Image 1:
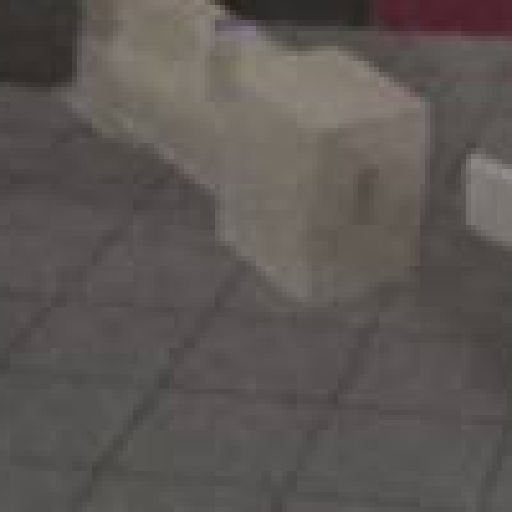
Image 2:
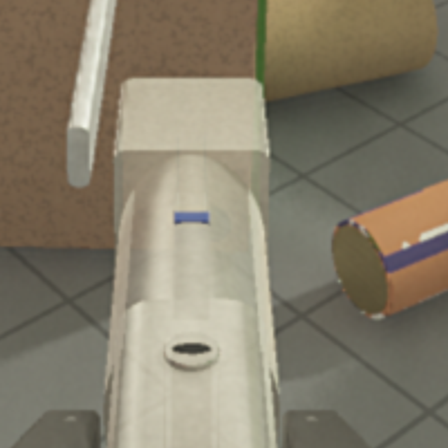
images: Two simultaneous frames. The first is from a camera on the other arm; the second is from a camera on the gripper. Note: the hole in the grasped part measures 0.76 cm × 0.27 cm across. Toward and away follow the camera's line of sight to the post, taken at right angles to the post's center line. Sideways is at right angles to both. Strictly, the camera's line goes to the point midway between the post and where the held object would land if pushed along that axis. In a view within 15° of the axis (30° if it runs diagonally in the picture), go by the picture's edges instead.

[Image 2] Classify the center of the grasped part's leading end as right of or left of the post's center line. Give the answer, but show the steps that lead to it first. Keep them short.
Leading end at (191, 164), post at (78, 156)
Gap along the axis ≈ 1.7 mm
Pushed straight on, it lands at (191, 154)
Its miss has a component of 112.6 px right
Scale that way ≈ 10.27 px/mm
Offset = 112.6 / 10.27 = 11.0 mm
=> Right

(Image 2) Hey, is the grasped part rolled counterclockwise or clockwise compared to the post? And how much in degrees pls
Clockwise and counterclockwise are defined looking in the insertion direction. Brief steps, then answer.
Across its leading end, its midline runs from (122, 164) to (260, 164)
Matched to the post, that would run from (122, 163) to (260, 164)
So it's rolled about 1° counterclockwise
=> Counterclockwise, 1 deg

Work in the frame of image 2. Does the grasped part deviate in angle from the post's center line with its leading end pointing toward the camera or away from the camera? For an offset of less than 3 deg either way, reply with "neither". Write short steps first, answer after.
Leading end at (191, 164)
30 mm back along its center line: (191, 355)
If it were straight, that would be at (183, 394)
The difference has a component of 37.8 px toward the camera
At about 10.22 px/mm, that's 37.8 / 10.22 = 3.7 mm
Its rear end leans asin(3.7 / 30) = 7° that way, so its leading end points away from the camera
=> Away

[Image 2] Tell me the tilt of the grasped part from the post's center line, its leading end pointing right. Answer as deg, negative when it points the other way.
0

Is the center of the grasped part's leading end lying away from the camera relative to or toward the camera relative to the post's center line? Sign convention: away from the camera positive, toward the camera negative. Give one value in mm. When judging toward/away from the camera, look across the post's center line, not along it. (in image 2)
-1.6

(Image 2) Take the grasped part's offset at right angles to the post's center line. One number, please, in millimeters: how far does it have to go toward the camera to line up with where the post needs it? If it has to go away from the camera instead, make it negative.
-1.6 mm
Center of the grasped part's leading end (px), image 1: (368, 204)
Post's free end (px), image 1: (474, 190)
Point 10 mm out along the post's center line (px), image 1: (411, 160)
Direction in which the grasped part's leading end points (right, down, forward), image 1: [0.55, 0.28, -0.78]
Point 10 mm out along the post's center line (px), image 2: (68, 221)
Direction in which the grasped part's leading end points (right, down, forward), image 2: [0.00, -0.27, 0.96]
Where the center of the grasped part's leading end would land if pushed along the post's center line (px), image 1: (379, 209)

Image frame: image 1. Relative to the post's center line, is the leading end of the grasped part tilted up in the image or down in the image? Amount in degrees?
Down, 5 deg

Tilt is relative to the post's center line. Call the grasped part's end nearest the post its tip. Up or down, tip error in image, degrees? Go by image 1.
Down 5°

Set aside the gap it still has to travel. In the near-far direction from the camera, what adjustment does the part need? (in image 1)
Move it farther from the camera.

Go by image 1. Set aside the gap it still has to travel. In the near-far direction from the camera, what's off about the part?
It's too near the camera.

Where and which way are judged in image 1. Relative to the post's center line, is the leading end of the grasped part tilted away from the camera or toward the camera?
Away
